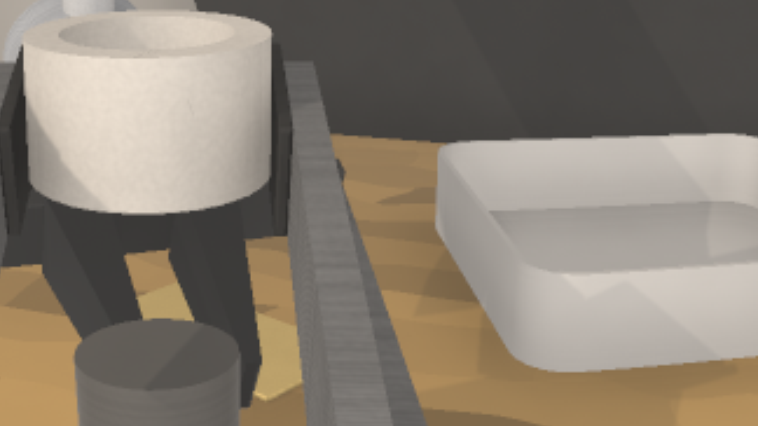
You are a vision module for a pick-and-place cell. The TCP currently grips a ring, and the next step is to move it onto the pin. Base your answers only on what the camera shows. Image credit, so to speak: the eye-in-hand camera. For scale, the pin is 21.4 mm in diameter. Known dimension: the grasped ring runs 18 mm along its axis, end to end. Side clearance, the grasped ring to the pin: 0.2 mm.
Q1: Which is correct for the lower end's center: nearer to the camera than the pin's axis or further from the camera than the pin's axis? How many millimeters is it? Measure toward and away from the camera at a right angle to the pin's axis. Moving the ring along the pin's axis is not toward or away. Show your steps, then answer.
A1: Lower end at x=149, y=173, pin at x=156, y=352
Gap along the axis ≈ 22.7 mm
Pushed straight on, it lands at x=155, y=336
Its miss has a component of 16.1 px further from the camera
Scale that way ≈ 3.24 px/mm
Offset = 16.1 / 3.24 = 5.0 mm
So: further, 5.0 mm
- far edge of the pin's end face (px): x=155, y=318
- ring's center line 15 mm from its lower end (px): x=147, y=57
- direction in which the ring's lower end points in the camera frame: [0.01, 0.97, 0.26]
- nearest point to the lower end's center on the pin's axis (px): x=150, y=185
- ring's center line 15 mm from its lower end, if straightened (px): x=145, y=57
